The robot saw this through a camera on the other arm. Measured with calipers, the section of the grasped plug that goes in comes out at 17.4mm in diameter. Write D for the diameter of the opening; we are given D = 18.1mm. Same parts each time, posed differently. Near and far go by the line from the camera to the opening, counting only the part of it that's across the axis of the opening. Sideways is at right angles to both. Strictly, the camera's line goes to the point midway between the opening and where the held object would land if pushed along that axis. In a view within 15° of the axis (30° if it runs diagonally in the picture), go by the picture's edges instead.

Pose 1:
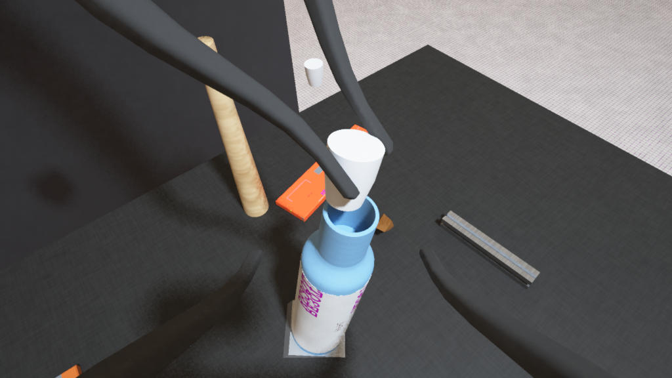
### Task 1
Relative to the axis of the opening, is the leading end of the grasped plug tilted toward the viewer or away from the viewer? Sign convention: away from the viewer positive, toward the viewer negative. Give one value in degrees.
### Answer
-11.6

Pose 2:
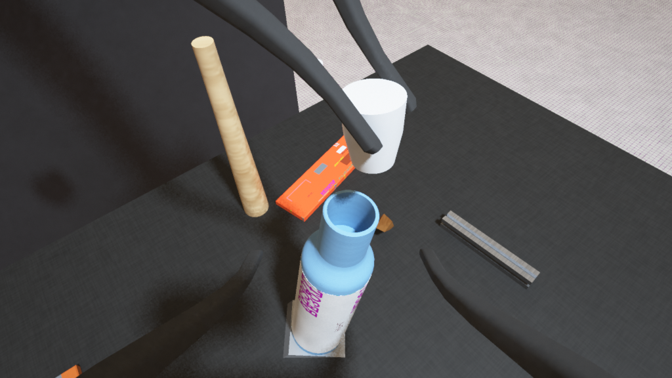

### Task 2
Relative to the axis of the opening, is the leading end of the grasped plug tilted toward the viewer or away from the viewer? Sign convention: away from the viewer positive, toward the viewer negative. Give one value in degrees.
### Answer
-3.6

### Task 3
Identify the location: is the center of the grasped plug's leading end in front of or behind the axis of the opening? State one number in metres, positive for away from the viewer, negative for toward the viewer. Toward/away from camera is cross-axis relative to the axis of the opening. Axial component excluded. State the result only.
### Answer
+0.001

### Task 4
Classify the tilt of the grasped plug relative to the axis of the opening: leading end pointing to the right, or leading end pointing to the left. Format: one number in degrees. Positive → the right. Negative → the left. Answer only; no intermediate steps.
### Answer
+13.2

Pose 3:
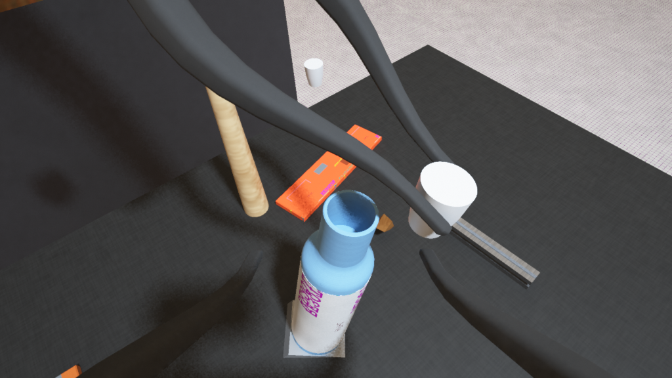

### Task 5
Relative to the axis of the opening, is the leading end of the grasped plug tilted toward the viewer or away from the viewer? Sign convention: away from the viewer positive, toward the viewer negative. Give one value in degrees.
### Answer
0.0

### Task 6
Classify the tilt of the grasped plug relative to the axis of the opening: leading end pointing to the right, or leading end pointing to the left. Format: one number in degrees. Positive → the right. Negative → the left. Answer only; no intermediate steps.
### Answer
0.0

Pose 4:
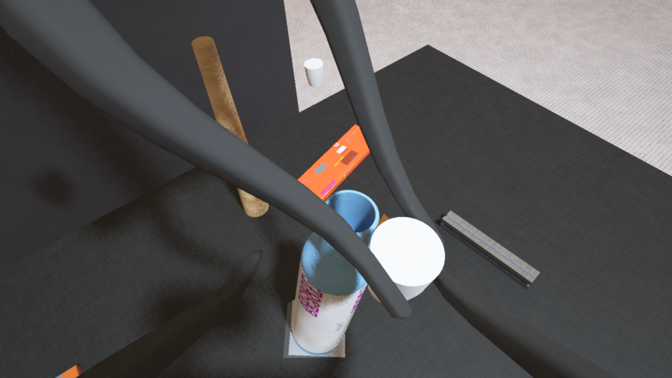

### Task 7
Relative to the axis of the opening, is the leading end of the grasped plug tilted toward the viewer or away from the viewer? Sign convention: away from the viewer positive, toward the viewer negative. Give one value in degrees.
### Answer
+5.9

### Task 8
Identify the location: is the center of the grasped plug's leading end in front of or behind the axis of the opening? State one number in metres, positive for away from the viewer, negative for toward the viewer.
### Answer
-0.027

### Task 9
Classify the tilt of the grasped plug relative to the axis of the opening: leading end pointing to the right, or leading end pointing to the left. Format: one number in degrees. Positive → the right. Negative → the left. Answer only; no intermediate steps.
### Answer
+1.3

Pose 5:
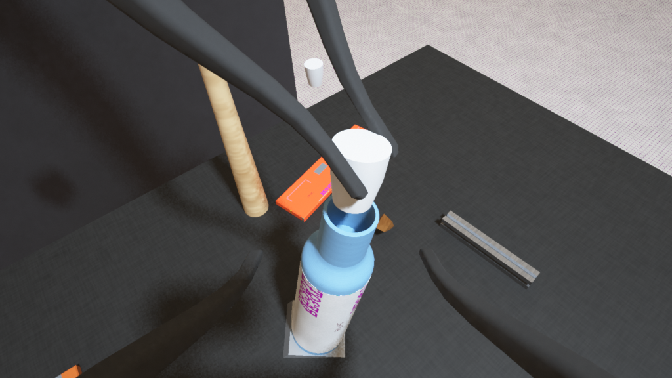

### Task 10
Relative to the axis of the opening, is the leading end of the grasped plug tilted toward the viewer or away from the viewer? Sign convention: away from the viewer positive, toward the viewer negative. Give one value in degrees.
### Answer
-10.6

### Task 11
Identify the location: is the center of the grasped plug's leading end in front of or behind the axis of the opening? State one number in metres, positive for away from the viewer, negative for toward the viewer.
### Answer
-0.003

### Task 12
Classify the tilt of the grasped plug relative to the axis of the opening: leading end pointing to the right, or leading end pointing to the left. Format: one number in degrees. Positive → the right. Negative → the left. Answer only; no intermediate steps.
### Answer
+4.4

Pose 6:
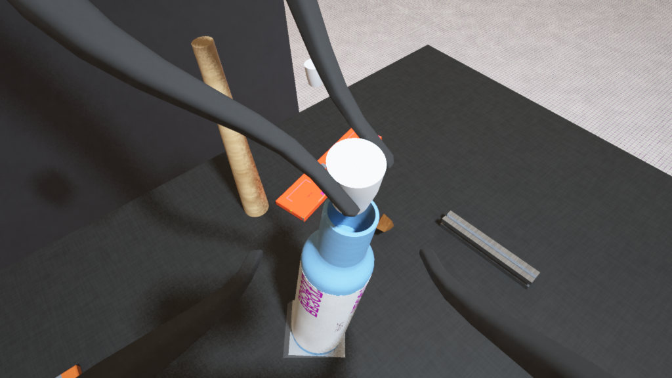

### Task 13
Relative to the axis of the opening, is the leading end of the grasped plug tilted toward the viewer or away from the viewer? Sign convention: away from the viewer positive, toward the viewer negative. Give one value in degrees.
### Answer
+9.0

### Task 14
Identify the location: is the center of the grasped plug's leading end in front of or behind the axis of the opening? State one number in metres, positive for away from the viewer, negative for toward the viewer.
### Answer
+0.001

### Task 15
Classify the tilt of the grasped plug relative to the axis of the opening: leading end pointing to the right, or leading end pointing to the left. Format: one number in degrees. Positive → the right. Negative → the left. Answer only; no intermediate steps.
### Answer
+3.1

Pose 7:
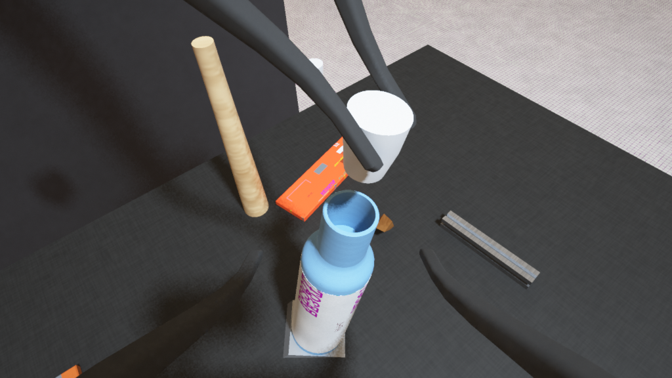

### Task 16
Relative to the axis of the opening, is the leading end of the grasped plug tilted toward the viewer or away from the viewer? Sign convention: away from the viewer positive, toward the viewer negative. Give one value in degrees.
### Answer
0.0

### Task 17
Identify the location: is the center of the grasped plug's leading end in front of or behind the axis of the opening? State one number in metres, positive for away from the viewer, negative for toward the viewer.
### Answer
0.000

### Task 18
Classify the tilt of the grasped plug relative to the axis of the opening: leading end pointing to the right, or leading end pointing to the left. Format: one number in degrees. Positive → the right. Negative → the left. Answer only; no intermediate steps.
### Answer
0.0

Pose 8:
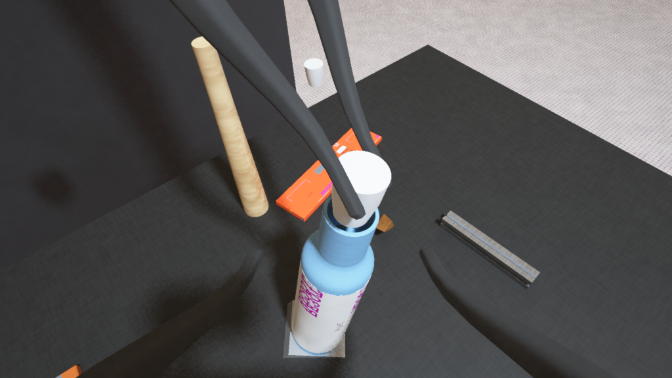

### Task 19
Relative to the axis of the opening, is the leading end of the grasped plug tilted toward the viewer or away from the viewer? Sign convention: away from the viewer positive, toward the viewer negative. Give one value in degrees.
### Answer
0.0

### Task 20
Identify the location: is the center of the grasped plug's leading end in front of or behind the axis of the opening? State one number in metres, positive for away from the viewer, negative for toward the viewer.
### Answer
0.000

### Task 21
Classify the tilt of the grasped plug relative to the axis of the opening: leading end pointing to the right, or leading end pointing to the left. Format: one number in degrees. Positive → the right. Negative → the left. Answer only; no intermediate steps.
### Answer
0.0
